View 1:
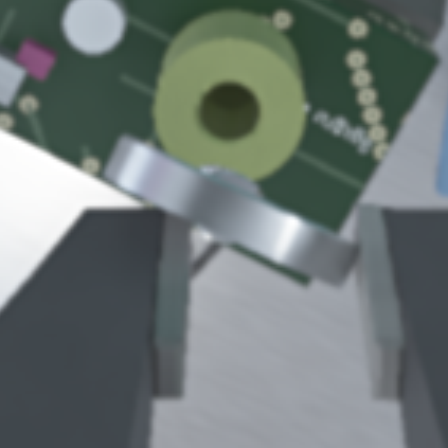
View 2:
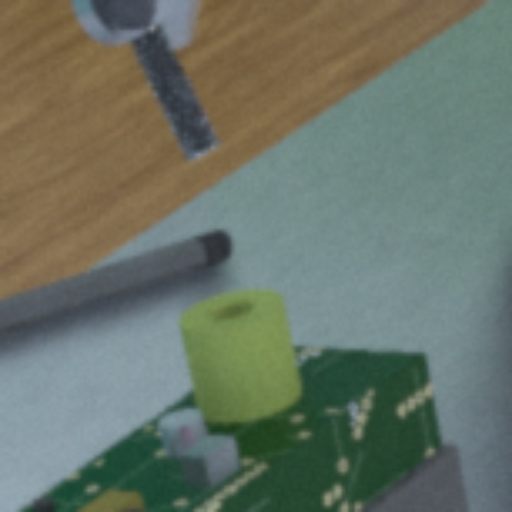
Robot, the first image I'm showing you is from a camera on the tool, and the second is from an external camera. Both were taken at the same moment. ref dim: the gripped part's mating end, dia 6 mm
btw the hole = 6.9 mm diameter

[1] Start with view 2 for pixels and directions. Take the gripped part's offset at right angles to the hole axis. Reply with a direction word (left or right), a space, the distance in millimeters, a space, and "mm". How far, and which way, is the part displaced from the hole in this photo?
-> right 1 mm
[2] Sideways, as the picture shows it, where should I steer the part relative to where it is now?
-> Further left
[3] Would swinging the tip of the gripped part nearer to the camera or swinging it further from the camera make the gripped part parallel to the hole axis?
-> Further
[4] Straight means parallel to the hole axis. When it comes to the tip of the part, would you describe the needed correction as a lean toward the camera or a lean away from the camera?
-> Away
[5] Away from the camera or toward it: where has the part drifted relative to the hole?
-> Toward it
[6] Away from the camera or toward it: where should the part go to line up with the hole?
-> Away from it
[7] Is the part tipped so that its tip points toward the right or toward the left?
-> Its tip points toward the right.
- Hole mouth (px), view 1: (229, 112)
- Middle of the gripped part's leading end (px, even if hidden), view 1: (210, 196)
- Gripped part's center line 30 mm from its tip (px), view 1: (235, 213)
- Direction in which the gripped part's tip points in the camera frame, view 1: [-0.08, -0.02, 1.00]
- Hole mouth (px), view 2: (230, 310)
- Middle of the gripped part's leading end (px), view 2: (203, 151)
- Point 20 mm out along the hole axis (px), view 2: (205, 190)
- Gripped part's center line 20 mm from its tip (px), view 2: (145, 34)
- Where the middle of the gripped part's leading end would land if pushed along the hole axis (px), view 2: (236, 312)
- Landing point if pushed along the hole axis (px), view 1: (216, 123)
